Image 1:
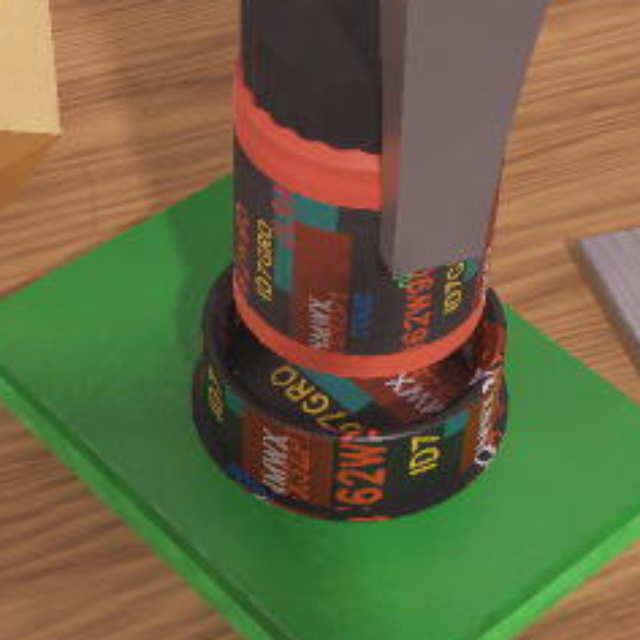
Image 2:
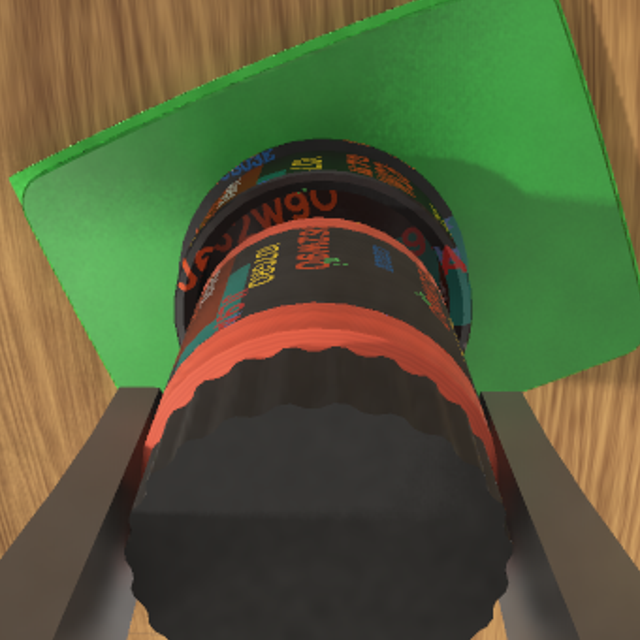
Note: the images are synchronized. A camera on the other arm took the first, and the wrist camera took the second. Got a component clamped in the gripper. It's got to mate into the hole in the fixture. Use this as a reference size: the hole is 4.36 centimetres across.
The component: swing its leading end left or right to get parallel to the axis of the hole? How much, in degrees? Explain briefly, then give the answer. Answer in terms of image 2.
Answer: Leading end at [321, 337]
50 mm back along its center line: [318, 524]
If it were straight, that would be at [319, 524]
The difference has a component of 0.1 px left
At about 9.31 px/mm, that's 0.1 / 9.31 = 0.0 mm
Its tail end leans asin(0.0 / 50) = 0° that way
Final answer: 0 degrees
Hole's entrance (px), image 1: [354, 323]
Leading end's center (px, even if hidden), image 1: [358, 293]
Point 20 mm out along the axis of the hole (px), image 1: [360, 234]
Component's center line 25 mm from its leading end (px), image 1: [366, 178]
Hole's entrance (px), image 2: [323, 318]
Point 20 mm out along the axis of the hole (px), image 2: [322, 370]
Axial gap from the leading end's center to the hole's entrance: 7.0 mm
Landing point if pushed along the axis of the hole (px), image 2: [321, 320]
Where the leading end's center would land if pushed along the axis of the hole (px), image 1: [356, 323]
